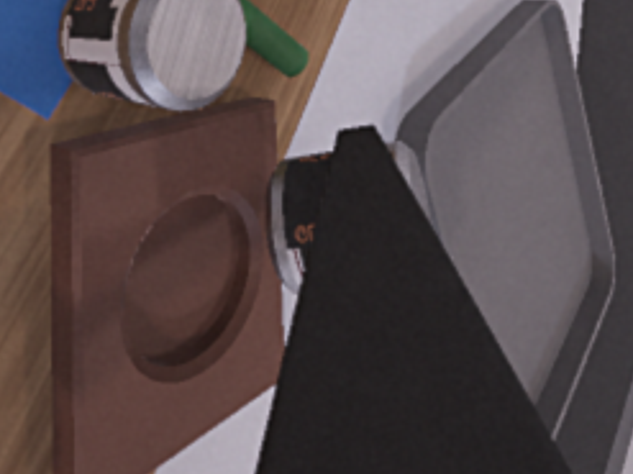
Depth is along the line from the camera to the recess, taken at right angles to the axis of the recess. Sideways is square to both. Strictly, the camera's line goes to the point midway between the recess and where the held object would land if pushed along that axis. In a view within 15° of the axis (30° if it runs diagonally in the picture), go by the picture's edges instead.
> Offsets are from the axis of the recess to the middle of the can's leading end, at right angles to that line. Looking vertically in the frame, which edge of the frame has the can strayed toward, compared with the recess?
The top edge
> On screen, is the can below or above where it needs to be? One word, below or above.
above
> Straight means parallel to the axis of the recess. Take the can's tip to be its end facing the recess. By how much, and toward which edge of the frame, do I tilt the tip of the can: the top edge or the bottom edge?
23.7° toward the top edge
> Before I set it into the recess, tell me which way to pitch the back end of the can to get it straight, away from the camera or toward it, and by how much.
Toward the camera by 20.0°
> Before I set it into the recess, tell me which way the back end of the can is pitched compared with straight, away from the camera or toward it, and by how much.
Away from the camera by 20.0°
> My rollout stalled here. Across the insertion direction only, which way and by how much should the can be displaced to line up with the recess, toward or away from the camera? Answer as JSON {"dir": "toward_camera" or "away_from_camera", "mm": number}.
{"dir": "toward_camera", "mm": 5}
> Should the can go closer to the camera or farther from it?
Closer
